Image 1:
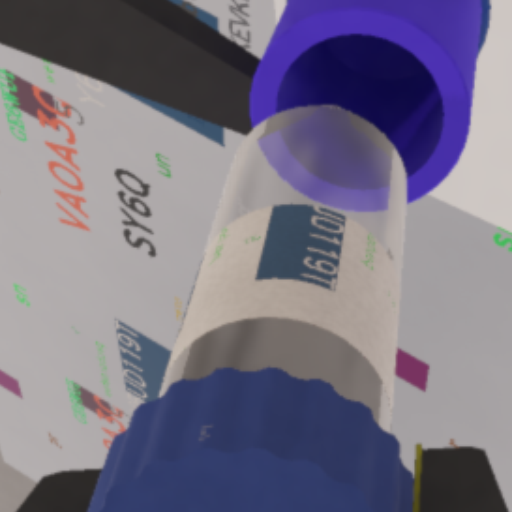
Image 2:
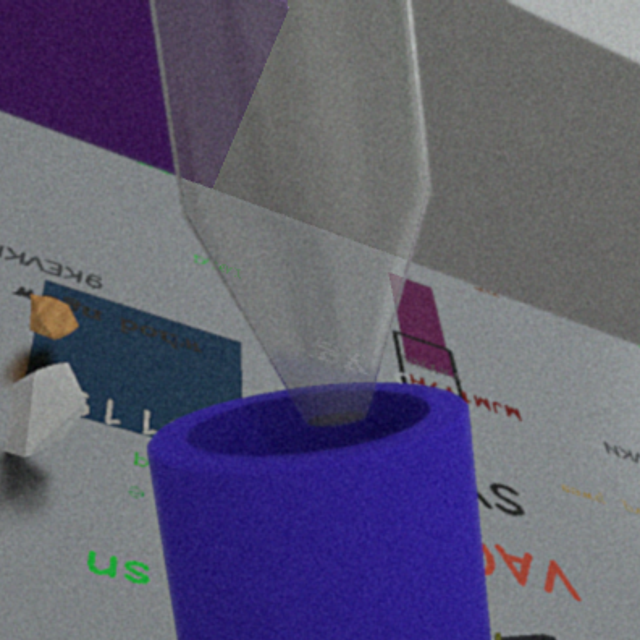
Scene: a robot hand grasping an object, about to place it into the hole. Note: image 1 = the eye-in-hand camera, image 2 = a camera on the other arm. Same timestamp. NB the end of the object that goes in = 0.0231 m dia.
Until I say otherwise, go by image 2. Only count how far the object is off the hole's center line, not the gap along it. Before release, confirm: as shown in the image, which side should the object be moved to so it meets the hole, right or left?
Left

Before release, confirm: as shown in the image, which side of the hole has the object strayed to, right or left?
Right

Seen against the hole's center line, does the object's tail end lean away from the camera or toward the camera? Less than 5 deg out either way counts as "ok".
ok

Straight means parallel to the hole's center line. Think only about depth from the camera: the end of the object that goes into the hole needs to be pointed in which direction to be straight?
Away from the camera

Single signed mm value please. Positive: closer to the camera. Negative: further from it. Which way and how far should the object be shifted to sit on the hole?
-3.5
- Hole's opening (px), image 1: [359, 113]
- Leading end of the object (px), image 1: [330, 123]
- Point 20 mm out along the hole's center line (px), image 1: [343, 173]
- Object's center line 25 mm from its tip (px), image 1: [315, 202]
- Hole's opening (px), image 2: [310, 420]
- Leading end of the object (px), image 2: [336, 418]
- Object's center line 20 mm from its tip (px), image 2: [309, 209]
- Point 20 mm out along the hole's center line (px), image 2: [284, 217]
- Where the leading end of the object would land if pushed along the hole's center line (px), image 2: [337, 426]
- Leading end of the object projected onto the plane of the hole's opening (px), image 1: [331, 121]

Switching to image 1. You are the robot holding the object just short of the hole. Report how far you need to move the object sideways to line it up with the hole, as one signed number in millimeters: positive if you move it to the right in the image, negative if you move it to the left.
+3.6 mm

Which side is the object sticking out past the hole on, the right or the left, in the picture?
left
